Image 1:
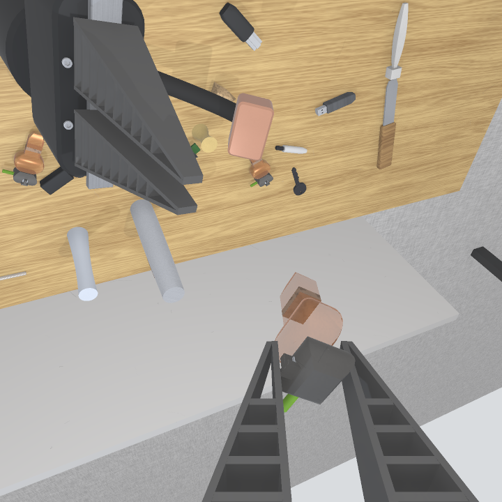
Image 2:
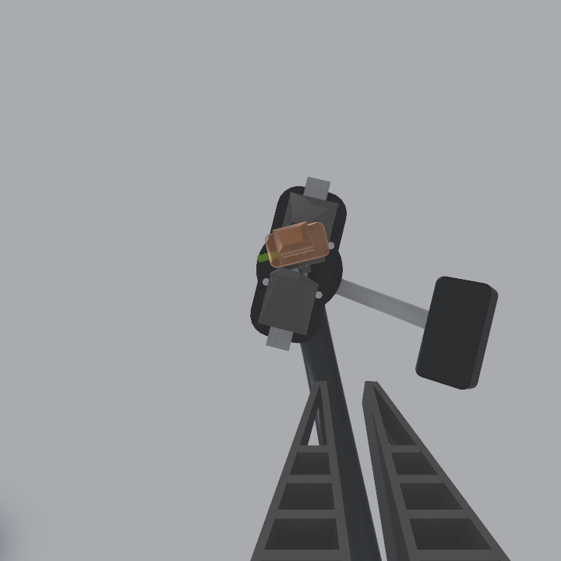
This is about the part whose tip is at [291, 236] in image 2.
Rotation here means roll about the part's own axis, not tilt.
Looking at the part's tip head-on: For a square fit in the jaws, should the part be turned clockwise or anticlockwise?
Clockwise
